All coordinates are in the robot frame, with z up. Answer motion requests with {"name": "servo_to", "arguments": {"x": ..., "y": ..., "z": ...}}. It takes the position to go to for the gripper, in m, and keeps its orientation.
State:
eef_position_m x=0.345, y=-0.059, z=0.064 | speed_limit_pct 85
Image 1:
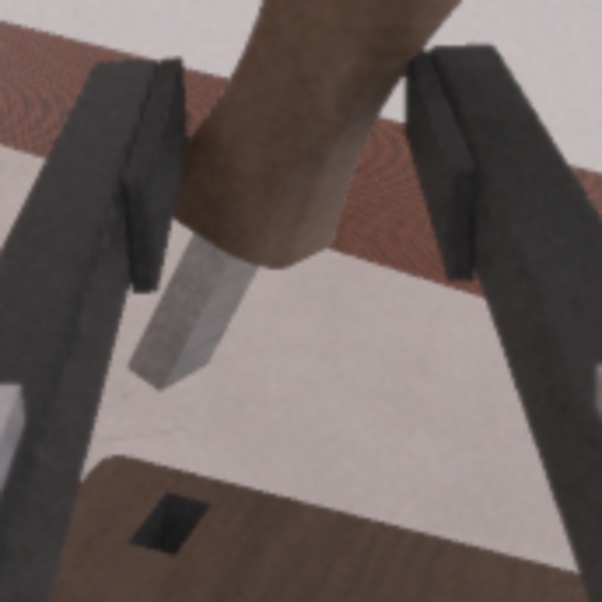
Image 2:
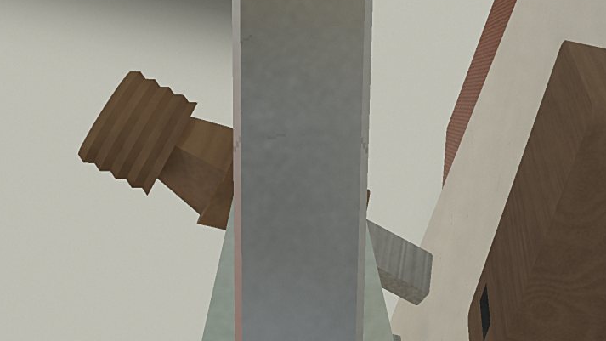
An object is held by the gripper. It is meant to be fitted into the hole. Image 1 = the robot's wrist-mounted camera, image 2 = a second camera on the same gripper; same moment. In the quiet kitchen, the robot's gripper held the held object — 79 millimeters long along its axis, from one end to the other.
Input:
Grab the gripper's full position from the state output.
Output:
x=0.345, y=-0.059, z=0.064
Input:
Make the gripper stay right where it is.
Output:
{"name": "servo_to", "arguments": {"x": 0.345, "y": -0.059, "z": 0.064}}
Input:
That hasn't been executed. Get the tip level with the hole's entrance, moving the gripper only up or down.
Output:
{"name": "servo_to", "arguments": {"x": 0.345, "y": -0.059, "z": 0.054}}
